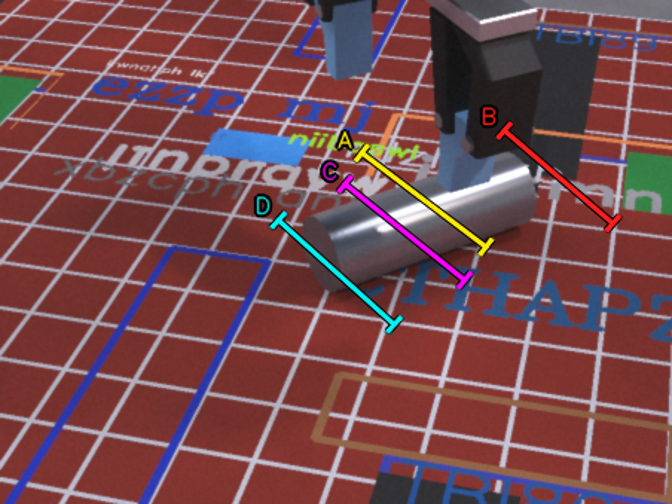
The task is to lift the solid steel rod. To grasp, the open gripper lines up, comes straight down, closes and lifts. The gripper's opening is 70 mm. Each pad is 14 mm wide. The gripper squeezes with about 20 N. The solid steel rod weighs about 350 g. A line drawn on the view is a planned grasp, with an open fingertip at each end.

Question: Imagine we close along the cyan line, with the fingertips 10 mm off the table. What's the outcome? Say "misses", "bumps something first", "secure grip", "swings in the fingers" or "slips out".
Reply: secure grip
